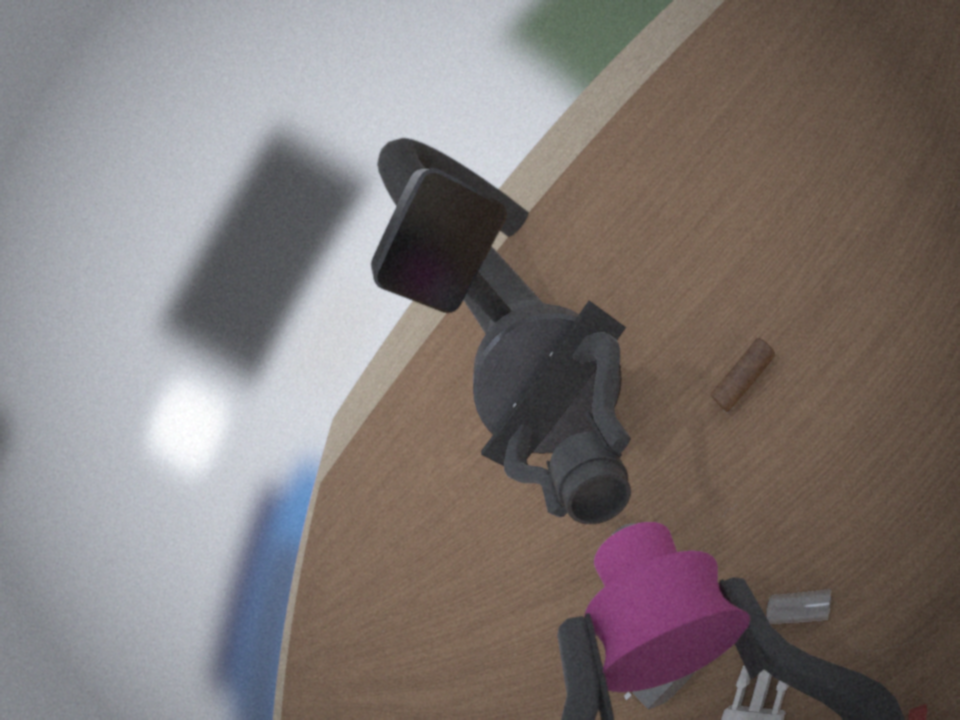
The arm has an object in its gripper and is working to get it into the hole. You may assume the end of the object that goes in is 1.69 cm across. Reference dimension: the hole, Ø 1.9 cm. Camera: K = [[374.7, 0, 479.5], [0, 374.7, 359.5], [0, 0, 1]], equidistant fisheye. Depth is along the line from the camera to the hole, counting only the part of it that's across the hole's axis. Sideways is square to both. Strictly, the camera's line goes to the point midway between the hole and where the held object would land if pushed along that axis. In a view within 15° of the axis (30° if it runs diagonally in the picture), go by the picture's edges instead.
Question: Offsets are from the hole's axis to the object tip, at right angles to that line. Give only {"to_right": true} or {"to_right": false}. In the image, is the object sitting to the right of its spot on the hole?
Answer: {"to_right": true}
